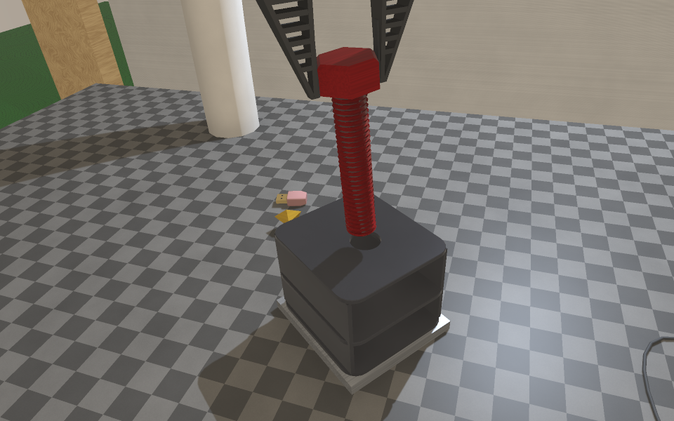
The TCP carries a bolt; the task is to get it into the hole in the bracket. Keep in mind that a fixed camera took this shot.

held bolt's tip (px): (361, 227)
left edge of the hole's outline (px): (349, 240)
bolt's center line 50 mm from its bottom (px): (355, 161)
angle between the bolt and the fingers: 4°
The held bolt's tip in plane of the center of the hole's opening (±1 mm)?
no
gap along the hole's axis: 14 mm
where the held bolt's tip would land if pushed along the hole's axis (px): (361, 244)
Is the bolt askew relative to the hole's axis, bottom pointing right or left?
right
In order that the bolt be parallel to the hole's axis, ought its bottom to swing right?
no
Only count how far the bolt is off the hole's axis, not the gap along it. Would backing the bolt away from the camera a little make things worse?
No
